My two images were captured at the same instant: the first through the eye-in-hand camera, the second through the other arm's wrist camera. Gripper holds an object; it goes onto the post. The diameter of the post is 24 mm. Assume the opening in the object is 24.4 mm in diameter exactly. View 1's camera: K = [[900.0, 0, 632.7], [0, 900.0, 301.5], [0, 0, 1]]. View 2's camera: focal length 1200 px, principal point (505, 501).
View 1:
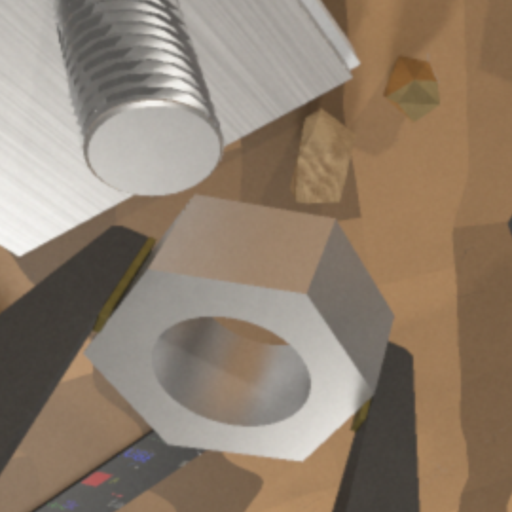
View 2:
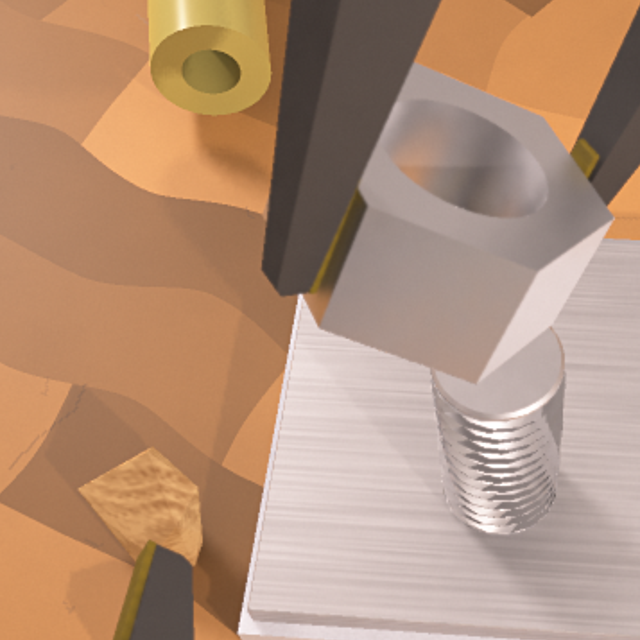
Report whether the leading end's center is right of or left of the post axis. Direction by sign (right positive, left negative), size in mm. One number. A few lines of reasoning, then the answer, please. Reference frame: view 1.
Leading end at (267, 294), post at (156, 152)
Gap along the axis ≈ 32.6 mm
Pushed straight on, it lands at (227, 169)
Its miss has a component of 63.9 px right
Scale that way ≈ 5.76 px/mm
Offset = 63.9 / 5.76 = 11.1 mm
Final answer: 11.1
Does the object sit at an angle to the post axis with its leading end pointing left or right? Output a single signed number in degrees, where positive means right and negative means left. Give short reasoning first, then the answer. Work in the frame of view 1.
Leading end at (267, 294)
20 mm back along its center line: (233, 372)
If it were straight, that would be at (296, 384)
The difference has a component of 57.4 px left
At about 6.62 px/mm, that's 57.4 / 6.62 = 8.7 mm
Its rear end leans asin(8.7 / 20) = 26° that way, so its leading end points right
Final answer: 26
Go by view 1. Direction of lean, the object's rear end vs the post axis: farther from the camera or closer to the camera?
closer
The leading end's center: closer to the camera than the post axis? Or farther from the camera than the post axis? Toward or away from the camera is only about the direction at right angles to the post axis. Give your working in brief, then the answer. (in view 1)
View 1: leading end at (267, 294), post at (156, 152)
View 2: leading end at (411, 273), post at (497, 358)
Let g be the gap along the axis, d the offset away from view 1's camera, and s the offset to the right in view 1
s ≈ 11.1 mm
In view 1 it looks 27.1 mm out along the axis: 0.67 g + 0.74 d - 0.03 s = 27.1
In view 2 it looks -12.0 mm across the axis (right is positive): -0.87 d - 0.5 s = -12.0
Solving: g = 32.8 mm, d = 7.4 mm
Final answer: farther
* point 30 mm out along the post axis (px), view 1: (188, 272)
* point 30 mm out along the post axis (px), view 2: (494, 248)
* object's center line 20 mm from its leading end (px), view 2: (463, 159)
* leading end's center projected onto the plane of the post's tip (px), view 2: (426, 390)
